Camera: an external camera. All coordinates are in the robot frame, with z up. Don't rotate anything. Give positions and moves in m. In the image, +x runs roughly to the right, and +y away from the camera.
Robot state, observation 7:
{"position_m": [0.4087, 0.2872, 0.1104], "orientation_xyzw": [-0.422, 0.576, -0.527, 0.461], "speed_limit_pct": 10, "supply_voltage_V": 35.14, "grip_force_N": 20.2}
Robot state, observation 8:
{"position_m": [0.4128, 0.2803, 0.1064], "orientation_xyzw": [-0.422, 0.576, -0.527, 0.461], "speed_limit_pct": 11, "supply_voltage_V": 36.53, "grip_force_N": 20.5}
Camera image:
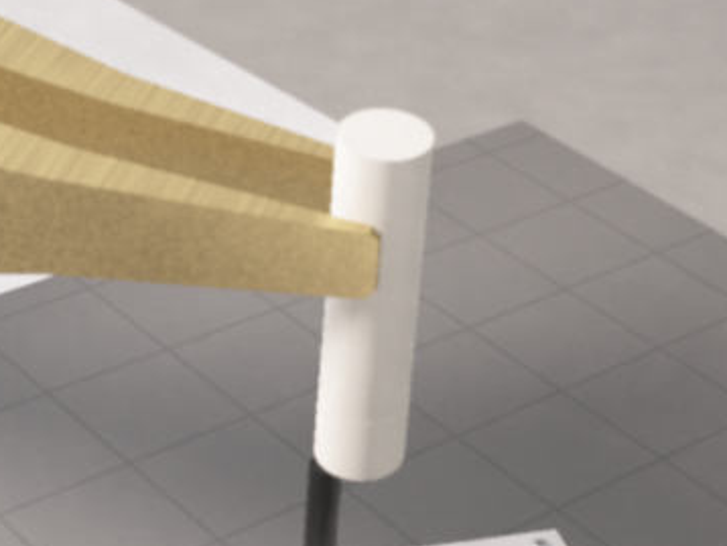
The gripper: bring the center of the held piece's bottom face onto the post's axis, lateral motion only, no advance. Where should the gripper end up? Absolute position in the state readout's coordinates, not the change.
[0.4068, 0.2818, 0.1064]
